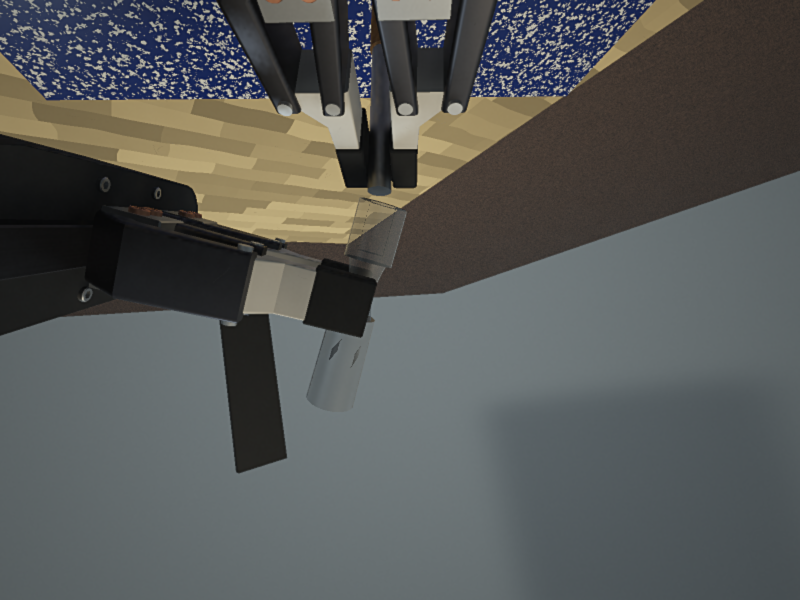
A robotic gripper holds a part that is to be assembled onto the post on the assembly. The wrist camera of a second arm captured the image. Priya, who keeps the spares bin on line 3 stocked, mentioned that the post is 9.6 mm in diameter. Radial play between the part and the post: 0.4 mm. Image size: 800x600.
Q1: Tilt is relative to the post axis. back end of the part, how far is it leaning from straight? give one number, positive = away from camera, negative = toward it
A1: +17°
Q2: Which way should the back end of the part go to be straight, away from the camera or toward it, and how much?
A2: Toward the camera, 17 degrees.
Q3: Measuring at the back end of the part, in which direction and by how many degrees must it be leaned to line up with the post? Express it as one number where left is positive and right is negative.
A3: -14°
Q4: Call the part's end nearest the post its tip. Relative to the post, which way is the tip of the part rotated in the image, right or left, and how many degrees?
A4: Right, 14 degrees
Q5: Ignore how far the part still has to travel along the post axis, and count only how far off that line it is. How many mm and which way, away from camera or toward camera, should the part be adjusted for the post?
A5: 2.1 mm away from the camera.
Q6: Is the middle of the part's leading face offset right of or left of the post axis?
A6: right
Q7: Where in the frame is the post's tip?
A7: (379, 191)
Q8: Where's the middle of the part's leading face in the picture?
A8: (383, 204)
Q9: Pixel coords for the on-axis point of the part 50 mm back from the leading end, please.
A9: (350, 325)
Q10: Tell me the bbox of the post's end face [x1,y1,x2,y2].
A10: [367, 186, 391, 196]
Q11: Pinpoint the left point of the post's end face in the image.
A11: (367, 190)
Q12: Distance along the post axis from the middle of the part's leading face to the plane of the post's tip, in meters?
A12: 0.0062 m
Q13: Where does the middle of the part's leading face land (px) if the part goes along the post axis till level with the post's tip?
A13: (383, 189)
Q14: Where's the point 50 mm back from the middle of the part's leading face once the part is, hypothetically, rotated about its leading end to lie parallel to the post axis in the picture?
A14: (379, 333)
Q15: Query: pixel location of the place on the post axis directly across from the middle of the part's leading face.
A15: (378, 206)
